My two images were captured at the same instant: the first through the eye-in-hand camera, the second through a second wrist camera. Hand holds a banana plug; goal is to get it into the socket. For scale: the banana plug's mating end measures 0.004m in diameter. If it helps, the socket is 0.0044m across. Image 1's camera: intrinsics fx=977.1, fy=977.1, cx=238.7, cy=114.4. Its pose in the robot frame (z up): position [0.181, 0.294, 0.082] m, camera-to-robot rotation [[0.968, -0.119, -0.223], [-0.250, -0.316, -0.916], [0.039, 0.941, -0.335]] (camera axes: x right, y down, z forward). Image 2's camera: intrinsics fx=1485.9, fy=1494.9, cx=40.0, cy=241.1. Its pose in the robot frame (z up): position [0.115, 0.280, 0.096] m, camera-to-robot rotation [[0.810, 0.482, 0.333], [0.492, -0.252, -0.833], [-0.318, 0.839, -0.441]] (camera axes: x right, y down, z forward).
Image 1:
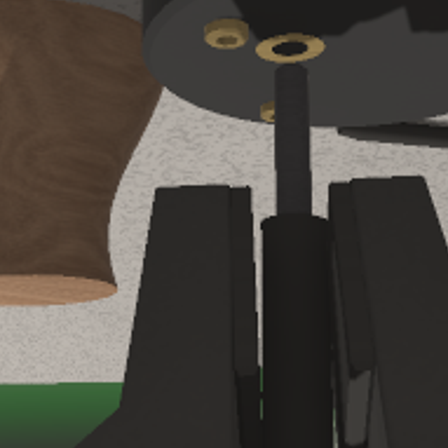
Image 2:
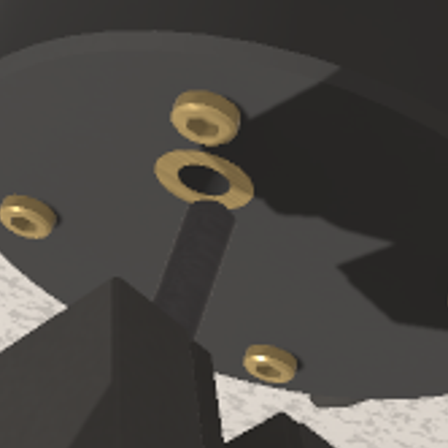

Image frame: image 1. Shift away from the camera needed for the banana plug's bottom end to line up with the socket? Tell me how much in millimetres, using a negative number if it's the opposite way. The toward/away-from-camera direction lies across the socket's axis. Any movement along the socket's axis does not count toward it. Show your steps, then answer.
Image 1: leading end at [291, 67], socket at [290, 48]
Image 2: leading end at [213, 209], socket at [204, 180]
Let g be the gap along the axis, d the offset away from image 1's camera, and s the offset to the right in image 1
s ≈ 0.0 mm
In image 1 it looks 2.2 mm out along the axis: 0.92 g + 0.4 d = 2.2
In image 2 it looks 1.4 mm across the axis (right is positive): -0.61 d + 0.79 s = 1.4
Solving: g = 3.4 mm, d = -2.3 mm
Answer: +2.3
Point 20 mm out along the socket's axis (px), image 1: [300, 214]
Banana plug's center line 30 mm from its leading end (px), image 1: [296, 334]
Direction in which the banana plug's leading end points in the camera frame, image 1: [0.00, -0.94, 0.33]
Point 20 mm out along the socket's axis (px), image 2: [130, 404]
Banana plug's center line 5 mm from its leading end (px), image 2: [194, 263]
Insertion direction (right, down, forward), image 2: [0.32, -0.84, 0.44]
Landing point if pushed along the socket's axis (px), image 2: [224, 174]
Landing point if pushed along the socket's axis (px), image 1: [289, 40]
